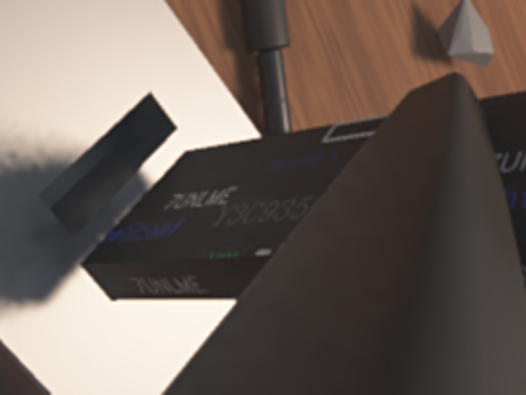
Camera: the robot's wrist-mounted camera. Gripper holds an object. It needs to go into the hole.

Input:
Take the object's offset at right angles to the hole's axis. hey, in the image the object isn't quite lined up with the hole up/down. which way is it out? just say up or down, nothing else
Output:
down
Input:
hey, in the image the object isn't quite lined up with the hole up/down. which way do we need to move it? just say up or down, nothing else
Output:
up
